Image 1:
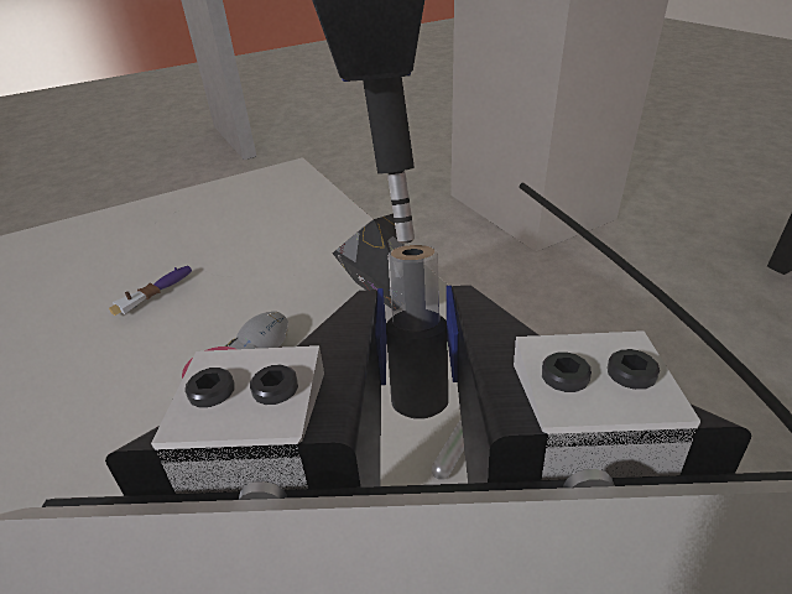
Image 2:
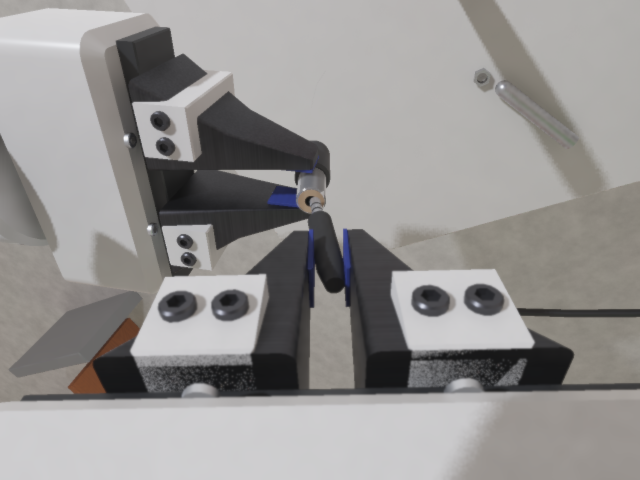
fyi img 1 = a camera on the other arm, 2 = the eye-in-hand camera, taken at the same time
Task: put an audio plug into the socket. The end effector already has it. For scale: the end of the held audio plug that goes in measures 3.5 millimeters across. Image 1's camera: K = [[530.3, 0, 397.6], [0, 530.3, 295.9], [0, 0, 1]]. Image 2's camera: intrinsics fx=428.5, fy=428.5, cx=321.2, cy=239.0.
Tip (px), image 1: (406, 241)
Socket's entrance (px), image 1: (412, 252)
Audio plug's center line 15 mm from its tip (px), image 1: (395, 165)
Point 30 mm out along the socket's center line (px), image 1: (405, 90)
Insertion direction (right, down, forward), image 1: [0.06, 0.91, 0.41]
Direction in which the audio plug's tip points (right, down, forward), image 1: [0.15, 0.94, 0.29]
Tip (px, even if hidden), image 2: (314, 201)
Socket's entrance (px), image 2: (311, 201)
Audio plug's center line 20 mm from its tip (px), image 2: (322, 231)
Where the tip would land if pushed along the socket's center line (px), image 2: (315, 198)
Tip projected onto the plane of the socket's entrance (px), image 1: (407, 250)

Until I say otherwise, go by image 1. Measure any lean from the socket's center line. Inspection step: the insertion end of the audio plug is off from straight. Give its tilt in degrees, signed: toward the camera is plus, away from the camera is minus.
7°

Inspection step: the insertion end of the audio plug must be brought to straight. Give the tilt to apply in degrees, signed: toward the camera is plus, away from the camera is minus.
-7°

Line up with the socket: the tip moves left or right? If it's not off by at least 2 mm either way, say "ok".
ok

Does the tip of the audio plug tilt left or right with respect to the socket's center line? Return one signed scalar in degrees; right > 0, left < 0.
5

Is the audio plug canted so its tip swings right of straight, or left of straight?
Right

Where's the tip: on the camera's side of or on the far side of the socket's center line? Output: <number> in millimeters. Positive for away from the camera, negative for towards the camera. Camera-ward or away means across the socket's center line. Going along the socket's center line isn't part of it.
1

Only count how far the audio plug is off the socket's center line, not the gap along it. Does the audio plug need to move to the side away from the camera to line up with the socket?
No
